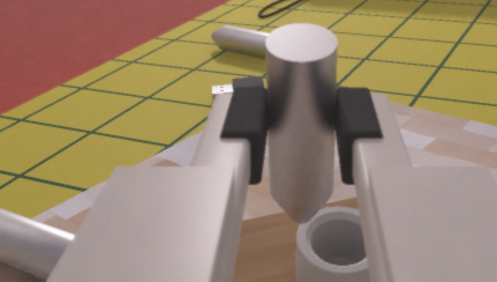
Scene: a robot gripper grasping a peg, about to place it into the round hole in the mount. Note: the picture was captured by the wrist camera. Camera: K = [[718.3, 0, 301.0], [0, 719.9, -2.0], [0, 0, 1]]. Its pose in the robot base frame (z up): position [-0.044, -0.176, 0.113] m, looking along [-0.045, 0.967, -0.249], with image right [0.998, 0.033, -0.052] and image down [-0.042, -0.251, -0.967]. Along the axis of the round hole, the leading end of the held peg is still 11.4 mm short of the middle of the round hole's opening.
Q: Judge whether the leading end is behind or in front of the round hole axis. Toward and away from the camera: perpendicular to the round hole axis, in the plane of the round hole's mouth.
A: in front
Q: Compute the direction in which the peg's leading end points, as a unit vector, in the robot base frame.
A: [-0.06, 0.24, -0.97]
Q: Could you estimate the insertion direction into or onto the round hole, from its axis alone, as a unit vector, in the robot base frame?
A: [-0.07, 0.23, -0.97]
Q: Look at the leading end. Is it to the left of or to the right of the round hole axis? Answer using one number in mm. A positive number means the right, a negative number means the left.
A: -11
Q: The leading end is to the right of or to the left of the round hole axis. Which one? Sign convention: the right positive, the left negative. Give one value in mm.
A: -11
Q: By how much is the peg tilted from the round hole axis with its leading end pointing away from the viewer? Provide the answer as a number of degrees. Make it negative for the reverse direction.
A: 0.9
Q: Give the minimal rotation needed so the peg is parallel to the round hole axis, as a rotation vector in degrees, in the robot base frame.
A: [-1, 1, 0]
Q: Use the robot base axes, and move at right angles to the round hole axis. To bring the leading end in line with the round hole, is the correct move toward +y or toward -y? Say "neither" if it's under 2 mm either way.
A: +y
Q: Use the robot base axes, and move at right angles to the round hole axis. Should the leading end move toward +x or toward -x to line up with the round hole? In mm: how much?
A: 11 mm +x
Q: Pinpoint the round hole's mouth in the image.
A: [341, 237]
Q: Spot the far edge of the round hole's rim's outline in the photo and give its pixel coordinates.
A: [341, 215]
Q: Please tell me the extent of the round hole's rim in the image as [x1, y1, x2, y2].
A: [310, 215, 371, 261]
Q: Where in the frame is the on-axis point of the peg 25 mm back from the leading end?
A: [301, 143]
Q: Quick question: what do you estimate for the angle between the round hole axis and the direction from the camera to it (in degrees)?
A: 44.1
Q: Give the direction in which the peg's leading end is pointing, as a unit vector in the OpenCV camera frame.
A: [0.00, 0.88, 0.48]
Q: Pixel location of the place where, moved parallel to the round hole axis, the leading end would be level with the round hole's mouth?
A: [300, 245]
